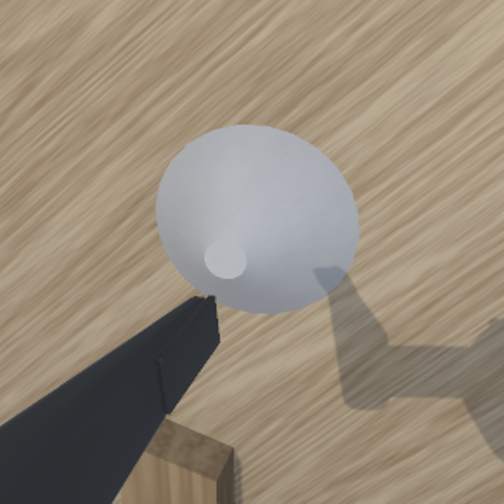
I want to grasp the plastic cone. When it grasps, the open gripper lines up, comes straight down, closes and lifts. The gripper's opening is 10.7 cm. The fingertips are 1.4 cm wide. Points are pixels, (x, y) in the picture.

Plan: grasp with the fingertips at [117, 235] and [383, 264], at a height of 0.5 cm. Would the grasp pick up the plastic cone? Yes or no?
No
